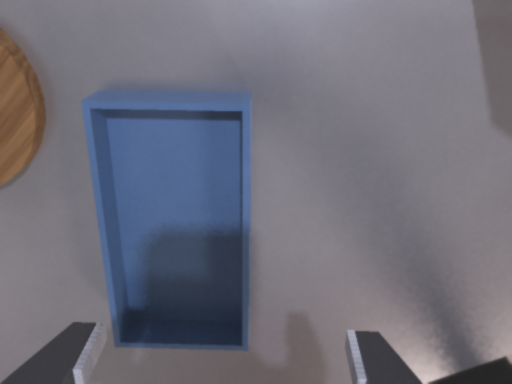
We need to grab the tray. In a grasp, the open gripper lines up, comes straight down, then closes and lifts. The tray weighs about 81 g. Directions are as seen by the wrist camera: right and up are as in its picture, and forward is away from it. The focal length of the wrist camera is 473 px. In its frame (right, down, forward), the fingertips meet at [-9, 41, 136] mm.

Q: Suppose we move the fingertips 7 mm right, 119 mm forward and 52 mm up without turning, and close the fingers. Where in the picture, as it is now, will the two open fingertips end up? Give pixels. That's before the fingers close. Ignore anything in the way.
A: [188, 169] and [316, 173]

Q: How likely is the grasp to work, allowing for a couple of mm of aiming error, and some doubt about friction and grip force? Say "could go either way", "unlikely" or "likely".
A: unlikely

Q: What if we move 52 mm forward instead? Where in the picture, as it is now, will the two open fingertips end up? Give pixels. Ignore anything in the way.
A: [147, 292] and [320, 297]

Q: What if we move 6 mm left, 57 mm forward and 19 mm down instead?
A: [135, 337] and [304, 342]

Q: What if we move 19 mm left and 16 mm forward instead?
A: [62, 315] and [275, 322]
